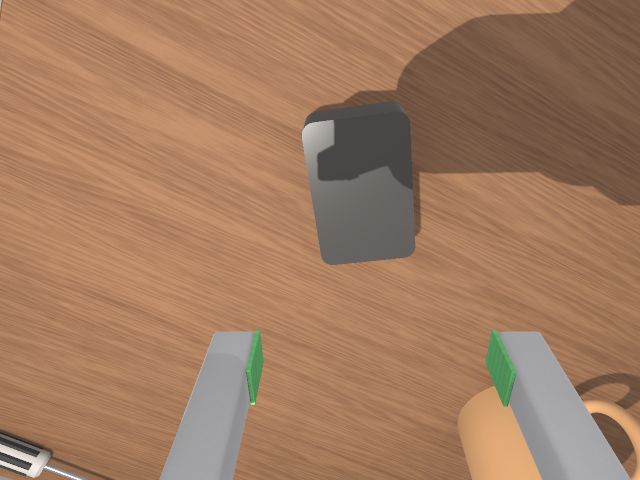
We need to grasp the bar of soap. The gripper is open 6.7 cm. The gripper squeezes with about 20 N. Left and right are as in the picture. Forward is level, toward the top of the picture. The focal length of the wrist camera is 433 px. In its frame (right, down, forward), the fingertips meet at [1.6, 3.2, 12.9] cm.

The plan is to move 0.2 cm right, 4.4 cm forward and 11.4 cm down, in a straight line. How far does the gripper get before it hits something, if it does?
All the way
